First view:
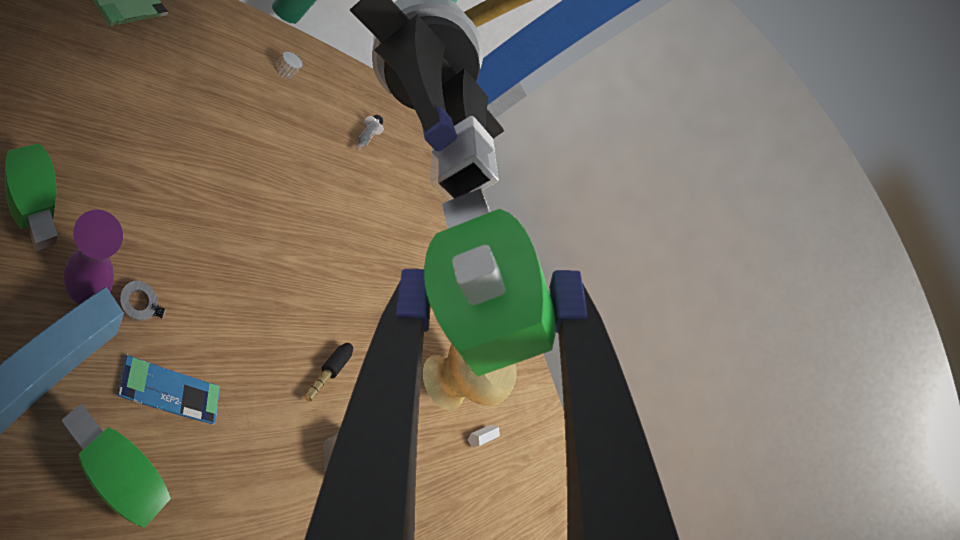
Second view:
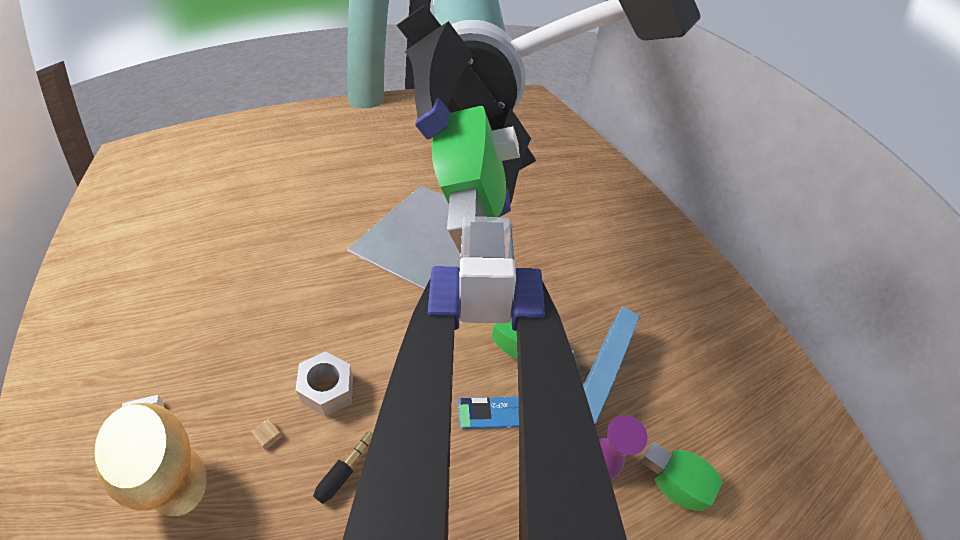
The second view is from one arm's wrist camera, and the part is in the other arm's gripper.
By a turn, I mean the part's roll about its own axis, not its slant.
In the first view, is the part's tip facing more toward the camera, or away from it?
away
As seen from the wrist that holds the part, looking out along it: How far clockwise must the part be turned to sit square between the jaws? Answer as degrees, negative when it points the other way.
19
